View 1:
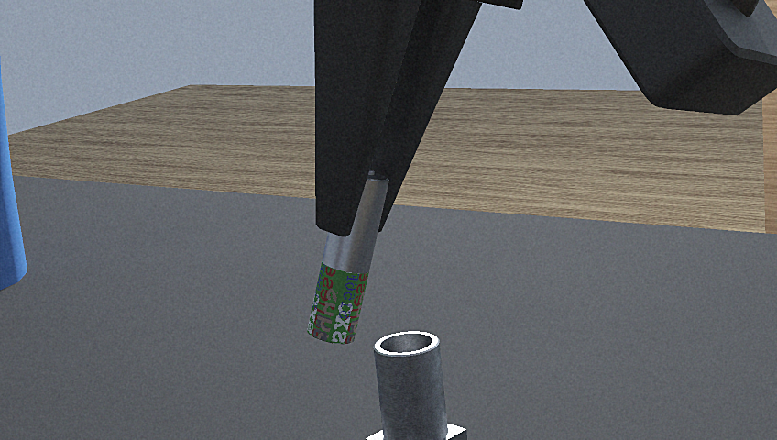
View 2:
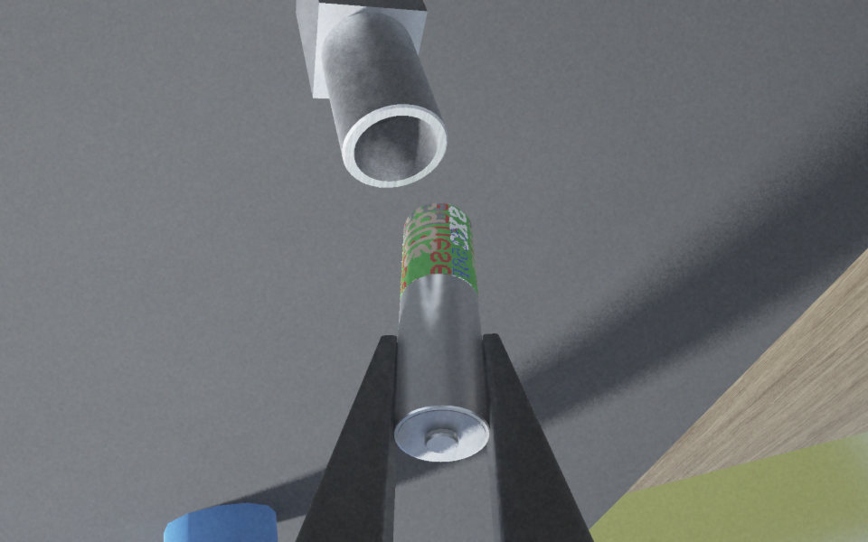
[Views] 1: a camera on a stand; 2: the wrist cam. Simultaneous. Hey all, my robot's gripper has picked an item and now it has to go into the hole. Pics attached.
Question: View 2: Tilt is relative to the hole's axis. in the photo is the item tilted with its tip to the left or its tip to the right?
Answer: right
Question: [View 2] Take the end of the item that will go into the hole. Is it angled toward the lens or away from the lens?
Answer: Away from the lens
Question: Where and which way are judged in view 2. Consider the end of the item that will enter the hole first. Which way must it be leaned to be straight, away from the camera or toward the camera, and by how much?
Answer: Toward the camera, 15°
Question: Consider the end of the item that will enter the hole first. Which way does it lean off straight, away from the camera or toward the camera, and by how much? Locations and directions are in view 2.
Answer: Away from the camera, 15°
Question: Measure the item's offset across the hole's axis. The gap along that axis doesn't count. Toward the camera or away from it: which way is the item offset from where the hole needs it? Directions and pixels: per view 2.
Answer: Away
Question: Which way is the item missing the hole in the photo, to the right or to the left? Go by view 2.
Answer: It's missing it to the right.
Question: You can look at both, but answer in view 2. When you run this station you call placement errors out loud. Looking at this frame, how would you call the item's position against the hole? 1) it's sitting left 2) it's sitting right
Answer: 2
